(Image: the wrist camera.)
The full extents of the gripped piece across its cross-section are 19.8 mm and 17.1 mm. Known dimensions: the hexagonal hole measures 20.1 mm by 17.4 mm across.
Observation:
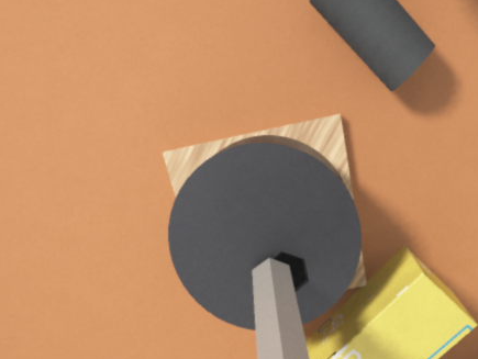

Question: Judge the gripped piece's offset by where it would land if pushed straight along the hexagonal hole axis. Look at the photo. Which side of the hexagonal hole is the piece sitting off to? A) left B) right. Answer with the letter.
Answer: A

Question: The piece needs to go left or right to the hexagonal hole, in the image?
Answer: Right

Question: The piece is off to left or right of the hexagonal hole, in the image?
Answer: Left

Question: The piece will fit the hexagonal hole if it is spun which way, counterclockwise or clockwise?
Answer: counterclockwise

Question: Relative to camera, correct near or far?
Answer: Near

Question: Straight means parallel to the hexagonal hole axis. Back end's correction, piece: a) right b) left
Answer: b

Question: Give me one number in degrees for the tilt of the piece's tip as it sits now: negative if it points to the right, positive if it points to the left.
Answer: +7°

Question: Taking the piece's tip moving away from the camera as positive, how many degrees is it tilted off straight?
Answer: -5°

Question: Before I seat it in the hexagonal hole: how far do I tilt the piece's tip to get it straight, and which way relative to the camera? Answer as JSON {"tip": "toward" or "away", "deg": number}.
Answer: {"tip": "away", "deg": 5}
